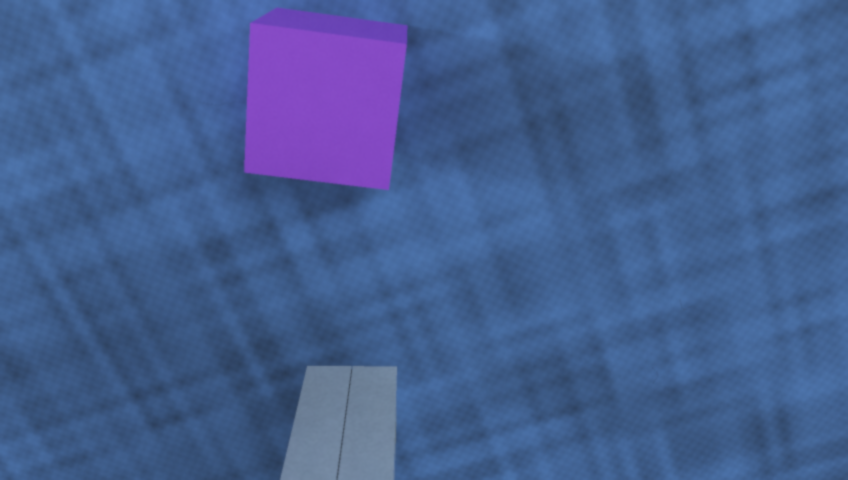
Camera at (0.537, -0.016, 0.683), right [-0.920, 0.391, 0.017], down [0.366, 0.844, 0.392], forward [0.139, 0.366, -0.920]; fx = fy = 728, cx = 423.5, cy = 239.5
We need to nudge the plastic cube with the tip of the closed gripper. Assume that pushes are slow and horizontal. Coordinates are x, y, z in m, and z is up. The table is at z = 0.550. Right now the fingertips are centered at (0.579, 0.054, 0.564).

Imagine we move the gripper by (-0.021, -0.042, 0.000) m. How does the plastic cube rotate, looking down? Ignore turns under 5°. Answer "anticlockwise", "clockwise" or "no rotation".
anticlockwise
